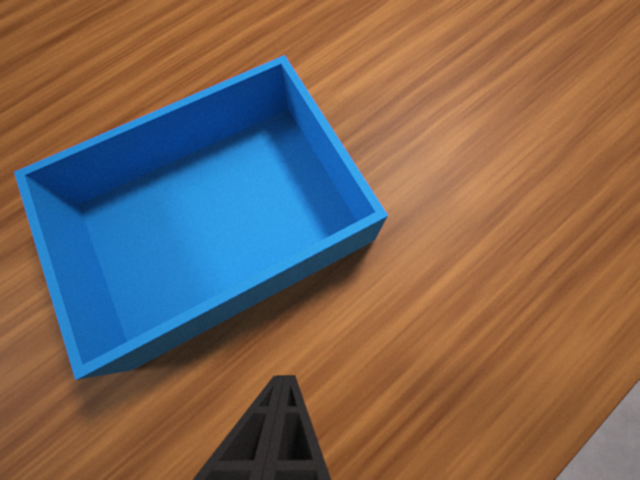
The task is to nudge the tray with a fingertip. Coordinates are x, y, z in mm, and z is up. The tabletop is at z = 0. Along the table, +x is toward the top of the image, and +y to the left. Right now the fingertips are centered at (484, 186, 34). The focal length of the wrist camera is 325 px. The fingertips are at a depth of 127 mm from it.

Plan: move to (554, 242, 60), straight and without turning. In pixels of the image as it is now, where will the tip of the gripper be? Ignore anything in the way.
(133, 201)

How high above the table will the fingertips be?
60 mm

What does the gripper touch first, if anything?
Nothing
